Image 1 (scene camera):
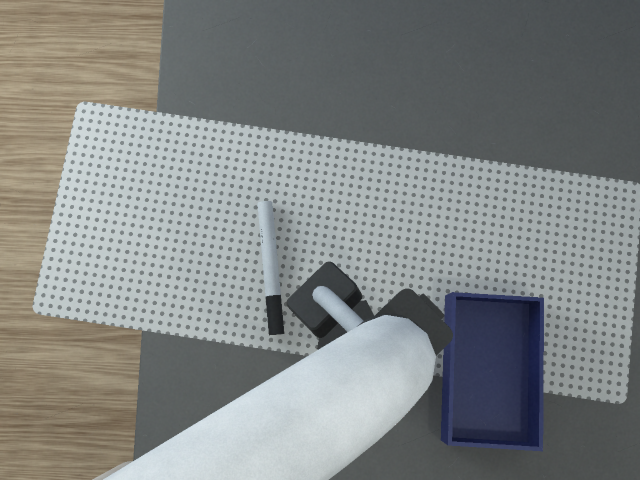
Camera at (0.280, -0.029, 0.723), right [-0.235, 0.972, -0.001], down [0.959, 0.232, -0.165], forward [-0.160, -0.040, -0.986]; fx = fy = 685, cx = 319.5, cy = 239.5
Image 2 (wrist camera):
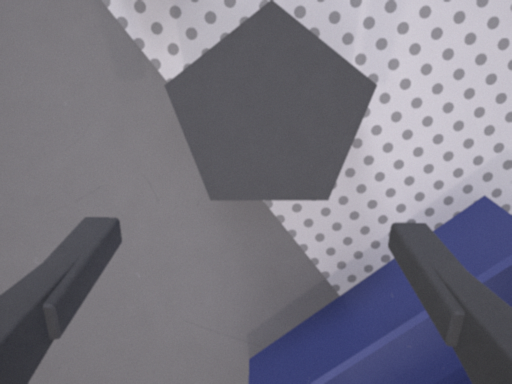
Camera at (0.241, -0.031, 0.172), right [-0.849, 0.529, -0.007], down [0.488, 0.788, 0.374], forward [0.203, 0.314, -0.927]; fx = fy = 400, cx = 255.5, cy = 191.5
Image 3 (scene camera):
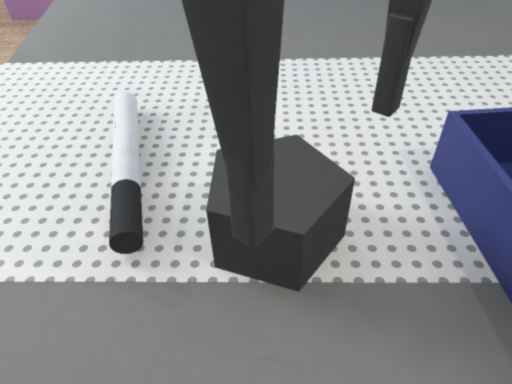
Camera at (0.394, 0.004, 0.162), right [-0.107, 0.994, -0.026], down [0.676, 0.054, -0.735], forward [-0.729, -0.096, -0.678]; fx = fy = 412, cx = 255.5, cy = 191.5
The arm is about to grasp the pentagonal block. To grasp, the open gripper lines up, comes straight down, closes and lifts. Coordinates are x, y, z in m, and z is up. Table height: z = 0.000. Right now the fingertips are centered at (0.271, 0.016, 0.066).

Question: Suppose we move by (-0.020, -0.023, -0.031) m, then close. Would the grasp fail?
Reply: No.

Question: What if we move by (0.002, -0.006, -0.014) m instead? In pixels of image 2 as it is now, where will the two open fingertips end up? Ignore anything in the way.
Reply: (116, 200) and (361, 204)

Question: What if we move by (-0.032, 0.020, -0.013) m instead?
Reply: (248, 213) and (490, 217)

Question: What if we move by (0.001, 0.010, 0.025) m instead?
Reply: (111, 309) and (433, 314)

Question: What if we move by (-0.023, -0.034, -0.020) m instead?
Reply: (130, 80) and (391, 84)

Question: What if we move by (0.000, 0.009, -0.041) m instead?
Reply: (168, 200) and (367, 204)
